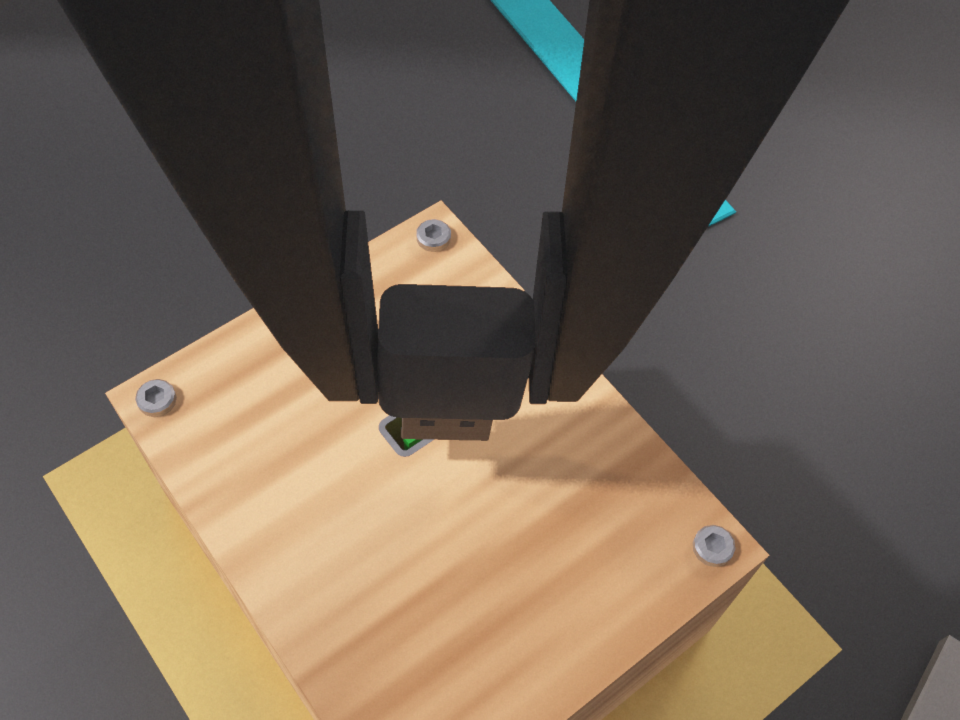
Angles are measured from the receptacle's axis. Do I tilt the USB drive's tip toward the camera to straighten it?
Yes.

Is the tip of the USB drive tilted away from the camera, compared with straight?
Yes

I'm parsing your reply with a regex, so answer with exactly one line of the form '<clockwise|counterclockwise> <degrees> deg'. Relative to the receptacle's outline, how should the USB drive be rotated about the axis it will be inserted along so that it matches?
counterclockwise 36.7 deg

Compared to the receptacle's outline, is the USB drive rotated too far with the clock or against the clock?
with

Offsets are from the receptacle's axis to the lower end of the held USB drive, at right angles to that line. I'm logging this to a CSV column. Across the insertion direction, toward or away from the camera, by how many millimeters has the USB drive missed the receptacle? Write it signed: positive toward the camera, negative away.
5.0

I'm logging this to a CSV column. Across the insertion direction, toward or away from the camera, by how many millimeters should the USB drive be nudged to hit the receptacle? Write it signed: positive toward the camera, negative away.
-5.0

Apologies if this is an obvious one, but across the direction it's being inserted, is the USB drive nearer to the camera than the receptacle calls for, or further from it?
nearer

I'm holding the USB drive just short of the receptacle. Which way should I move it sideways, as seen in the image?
Left.

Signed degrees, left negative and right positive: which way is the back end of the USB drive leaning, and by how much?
+2.7°
